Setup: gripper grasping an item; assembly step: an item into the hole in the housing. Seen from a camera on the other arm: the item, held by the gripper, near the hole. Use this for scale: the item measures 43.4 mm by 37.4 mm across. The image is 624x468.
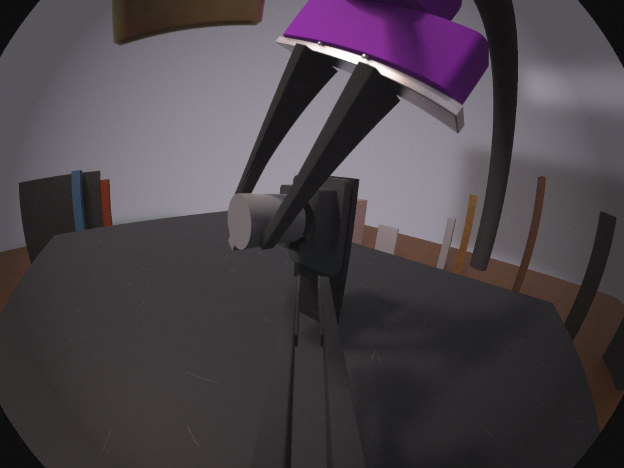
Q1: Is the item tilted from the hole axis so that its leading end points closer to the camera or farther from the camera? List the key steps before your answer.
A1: Leading end at (289, 218)
30 mm back along its center line: (256, 220)
If it were straight, that would be at (258, 222)
The difference has a component of 2.7 px farther from the camera
At about 0.84 px/mm, that's 2.7 / 0.84 = 3.2 mm
Its back end leans asin(3.2 / 30) = 6° that way, so its leading end points closer to the camera
Answer: closer
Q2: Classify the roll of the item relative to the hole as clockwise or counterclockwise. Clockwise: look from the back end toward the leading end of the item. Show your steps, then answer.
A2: Across its leading end, its midline runs from (278, 202) to (301, 235)
Matched to the hole, that would run from (276, 213) to (305, 223)
So it's rolled about 32° clockwise
Answer: clockwise
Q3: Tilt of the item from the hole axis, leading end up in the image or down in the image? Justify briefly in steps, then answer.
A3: Leading end at (289, 218)
30 mm back along its center line: (256, 220)
If it were straight, that would be at (258, 222)
The difference has a component of 2.8 px up in the image
At about 1.44 px/mm, that's 2.8 / 1.44 = 1.9 mm
Its back end leans asin(1.9 / 30) = 4° that way, so its leading end points down in the image
Answer: down
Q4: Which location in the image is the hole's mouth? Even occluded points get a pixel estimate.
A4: (295, 219)
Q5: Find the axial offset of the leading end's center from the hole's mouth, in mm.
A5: 9.5
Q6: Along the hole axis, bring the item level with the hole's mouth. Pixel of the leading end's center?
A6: (297, 216)
